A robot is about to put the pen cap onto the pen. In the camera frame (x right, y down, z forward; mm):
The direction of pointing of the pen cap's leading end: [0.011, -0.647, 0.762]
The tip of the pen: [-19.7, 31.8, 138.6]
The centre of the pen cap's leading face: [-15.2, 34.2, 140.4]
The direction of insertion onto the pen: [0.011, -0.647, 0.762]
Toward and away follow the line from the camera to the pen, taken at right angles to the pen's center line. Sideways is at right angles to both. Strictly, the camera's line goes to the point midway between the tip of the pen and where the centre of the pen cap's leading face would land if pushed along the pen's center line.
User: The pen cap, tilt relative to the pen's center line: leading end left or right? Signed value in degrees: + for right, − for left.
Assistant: 0
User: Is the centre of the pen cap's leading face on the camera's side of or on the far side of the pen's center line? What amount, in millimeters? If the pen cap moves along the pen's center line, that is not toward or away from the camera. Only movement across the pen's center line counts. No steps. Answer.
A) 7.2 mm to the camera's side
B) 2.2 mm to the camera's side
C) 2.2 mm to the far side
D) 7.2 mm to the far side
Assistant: C
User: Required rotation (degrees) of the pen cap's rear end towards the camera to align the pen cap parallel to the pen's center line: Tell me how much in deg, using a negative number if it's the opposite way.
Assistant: 0
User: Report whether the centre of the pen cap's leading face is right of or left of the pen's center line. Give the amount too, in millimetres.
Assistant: right, 4.9 mm
